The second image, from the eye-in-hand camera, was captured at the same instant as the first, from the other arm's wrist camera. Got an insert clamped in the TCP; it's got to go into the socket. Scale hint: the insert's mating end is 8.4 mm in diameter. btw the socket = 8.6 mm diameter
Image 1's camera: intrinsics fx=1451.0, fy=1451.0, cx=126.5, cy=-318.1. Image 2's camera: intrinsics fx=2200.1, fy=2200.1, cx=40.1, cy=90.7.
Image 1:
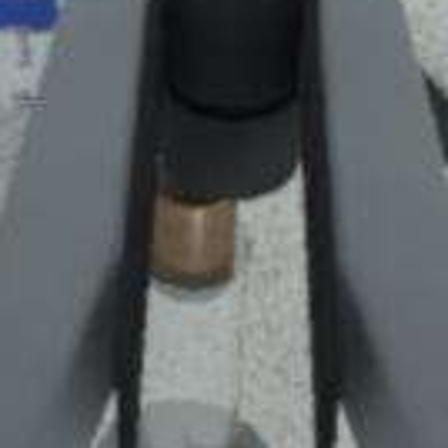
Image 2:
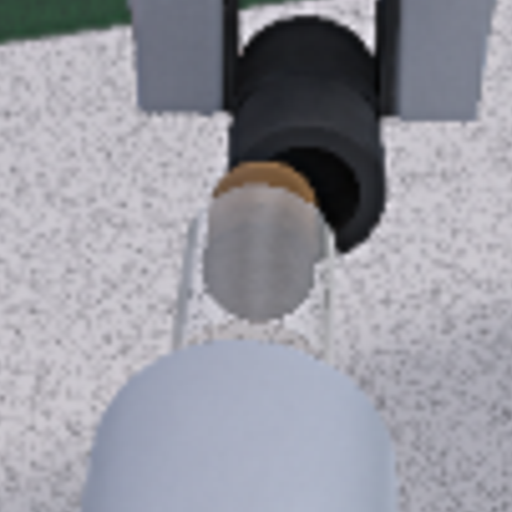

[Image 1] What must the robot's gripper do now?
Shift the insert 3.4 mm right. Then slide it straight in.
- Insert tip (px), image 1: (193, 177)
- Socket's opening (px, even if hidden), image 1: (230, 155)
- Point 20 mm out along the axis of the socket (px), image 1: (227, 320)
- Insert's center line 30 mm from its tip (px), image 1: (185, 418)
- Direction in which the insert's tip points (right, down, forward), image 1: [0.01, -0.93, -0.36]
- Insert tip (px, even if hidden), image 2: (263, 207)
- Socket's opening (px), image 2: (306, 194)
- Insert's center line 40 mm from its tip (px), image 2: (241, 491)
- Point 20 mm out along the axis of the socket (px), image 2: (307, 320)
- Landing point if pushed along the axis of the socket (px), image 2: (263, 192)
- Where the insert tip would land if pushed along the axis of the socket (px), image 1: (193, 154)
